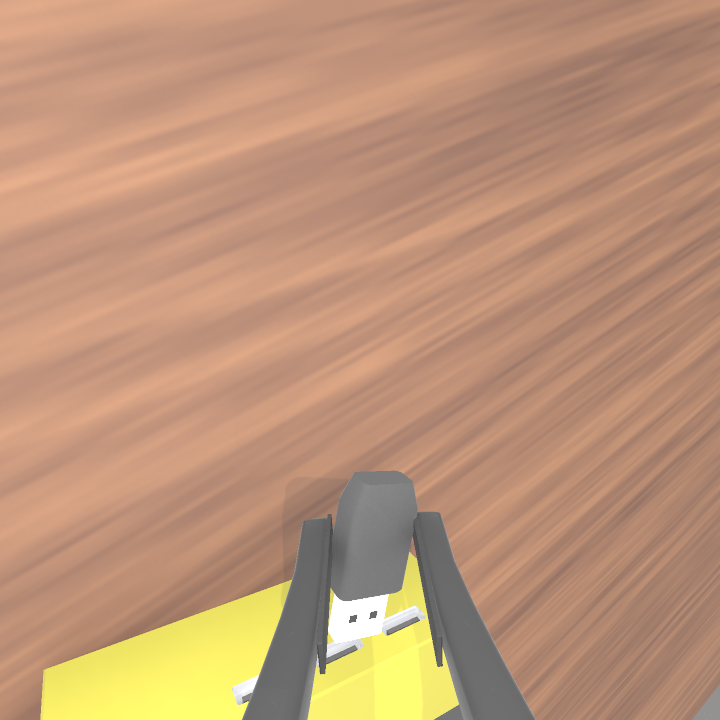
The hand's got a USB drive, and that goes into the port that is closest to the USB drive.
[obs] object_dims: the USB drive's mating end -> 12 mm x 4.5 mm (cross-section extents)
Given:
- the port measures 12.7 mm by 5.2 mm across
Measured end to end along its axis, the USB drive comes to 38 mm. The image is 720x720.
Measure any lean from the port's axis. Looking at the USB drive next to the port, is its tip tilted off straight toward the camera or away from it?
Its tip is tilted off toward the camera.
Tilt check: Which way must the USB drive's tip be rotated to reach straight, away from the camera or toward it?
The tip must be rotated 6° away from the camera.
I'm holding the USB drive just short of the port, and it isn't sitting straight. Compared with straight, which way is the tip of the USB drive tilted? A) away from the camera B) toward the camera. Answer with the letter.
B
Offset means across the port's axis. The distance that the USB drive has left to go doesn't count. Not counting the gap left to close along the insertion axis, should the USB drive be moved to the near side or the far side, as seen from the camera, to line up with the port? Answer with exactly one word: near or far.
far
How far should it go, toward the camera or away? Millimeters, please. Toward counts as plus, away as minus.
-4.5 mm
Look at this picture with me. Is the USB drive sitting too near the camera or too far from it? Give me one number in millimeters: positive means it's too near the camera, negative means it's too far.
+4.5 mm
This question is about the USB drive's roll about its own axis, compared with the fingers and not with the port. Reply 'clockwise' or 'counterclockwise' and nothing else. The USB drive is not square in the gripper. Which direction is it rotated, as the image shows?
counterclockwise
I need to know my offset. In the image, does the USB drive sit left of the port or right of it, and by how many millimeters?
Right of it, 4.2 mm
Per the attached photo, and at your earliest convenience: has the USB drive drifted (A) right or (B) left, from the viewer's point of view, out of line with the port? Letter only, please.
A
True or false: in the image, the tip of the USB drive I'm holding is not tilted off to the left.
False
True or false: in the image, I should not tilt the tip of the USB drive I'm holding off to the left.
True
